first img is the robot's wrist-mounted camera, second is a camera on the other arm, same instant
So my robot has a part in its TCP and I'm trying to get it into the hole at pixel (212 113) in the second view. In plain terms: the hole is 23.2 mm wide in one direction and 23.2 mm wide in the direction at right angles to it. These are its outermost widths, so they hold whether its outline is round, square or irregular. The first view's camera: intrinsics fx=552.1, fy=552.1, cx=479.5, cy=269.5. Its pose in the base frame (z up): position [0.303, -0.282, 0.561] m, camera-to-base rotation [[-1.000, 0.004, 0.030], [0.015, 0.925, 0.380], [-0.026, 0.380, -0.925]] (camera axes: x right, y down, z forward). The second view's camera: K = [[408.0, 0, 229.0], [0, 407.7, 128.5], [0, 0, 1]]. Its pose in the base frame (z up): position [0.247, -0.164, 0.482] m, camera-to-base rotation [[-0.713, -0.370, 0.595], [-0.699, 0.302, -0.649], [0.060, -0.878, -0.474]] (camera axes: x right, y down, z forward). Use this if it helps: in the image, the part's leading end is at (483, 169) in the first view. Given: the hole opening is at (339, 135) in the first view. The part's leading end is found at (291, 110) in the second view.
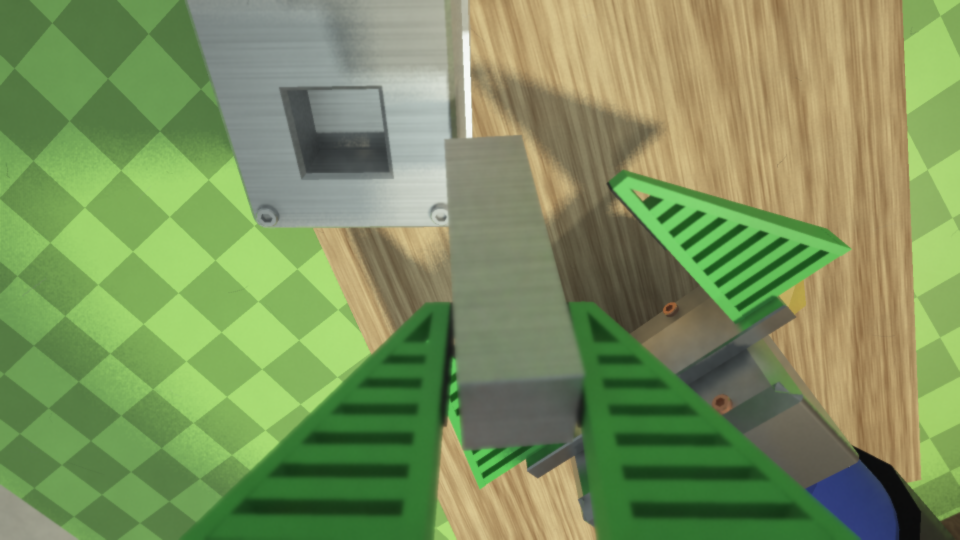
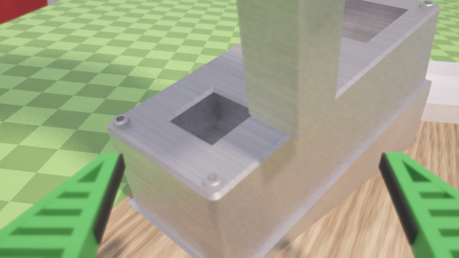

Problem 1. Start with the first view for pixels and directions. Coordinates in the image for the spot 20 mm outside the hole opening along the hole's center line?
(320, 170)
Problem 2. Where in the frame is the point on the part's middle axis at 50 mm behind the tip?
(506, 329)
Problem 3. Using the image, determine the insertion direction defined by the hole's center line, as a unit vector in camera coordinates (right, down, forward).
[0.02, -0.61, 0.80]
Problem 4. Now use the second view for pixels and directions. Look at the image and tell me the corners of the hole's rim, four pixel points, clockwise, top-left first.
(169, 118), (213, 89), (256, 108), (211, 142)
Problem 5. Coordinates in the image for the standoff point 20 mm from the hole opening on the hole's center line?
(203, 67)
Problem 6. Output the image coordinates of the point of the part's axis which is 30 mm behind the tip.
(290, 18)
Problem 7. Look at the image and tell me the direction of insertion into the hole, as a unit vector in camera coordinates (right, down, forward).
[0.12, 0.77, 0.63]
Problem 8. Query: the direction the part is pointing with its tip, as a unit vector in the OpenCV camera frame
[0.12, 0.68, 0.72]
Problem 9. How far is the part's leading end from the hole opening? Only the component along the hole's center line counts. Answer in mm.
19 mm
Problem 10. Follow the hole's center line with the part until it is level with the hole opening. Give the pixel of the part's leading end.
(293, 157)
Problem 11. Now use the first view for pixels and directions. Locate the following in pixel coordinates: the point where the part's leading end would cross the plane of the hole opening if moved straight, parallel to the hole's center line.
(484, 136)
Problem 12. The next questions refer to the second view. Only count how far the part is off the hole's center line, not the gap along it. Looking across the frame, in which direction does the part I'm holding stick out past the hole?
To the right.
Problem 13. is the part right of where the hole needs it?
yes
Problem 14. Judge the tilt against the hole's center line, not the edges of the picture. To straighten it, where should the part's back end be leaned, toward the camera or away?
It should be leaned away from the camera.
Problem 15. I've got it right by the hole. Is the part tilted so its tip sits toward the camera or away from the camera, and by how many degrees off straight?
Tip away from the camera, 7.5°
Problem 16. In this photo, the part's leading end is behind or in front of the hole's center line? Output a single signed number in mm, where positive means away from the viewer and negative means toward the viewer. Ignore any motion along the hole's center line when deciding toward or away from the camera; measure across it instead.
-28
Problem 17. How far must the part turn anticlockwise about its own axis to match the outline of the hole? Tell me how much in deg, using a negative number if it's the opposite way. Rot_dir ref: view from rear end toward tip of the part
0.0
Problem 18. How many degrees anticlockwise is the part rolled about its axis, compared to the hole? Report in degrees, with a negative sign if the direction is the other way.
0.0
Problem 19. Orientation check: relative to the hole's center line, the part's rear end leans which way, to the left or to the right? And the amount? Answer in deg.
0.0 deg
